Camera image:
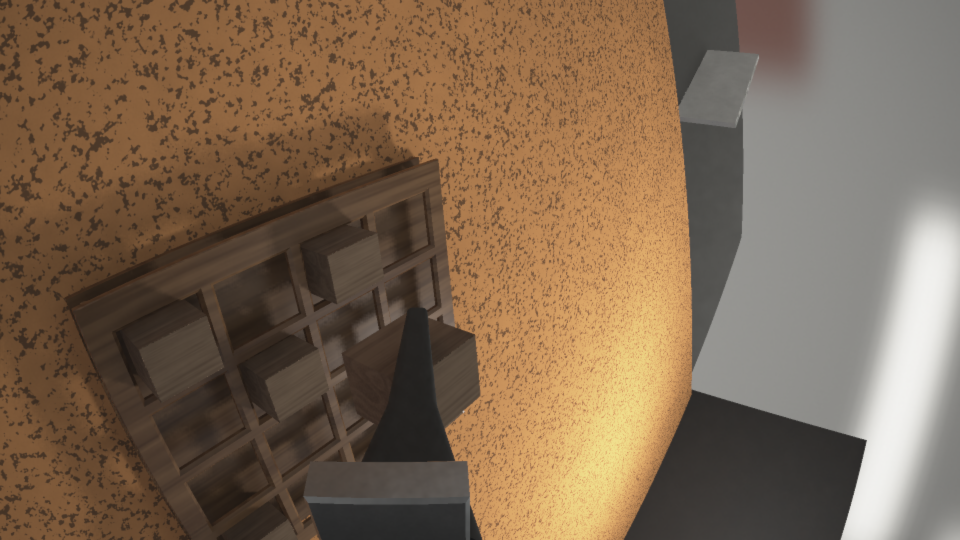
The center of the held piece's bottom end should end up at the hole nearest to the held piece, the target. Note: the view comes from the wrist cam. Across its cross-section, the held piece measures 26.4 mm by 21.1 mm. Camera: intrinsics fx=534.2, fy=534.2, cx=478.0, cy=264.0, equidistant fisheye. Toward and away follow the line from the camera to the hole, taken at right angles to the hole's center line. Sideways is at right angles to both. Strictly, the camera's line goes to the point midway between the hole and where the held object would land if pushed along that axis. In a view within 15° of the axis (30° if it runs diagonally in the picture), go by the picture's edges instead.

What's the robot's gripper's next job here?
It's lined up and straight, so guide it straight in.
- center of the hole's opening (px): (261, 301)
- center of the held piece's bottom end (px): (382, 361)
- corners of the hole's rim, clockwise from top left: (214, 285), (288, 251), (303, 314), (235, 351)
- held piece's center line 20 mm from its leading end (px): (434, 385)
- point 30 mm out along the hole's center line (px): (306, 324)
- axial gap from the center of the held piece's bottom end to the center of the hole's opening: 68 mm
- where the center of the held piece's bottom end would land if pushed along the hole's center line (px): (261, 301)
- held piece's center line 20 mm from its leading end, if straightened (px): (434, 385)
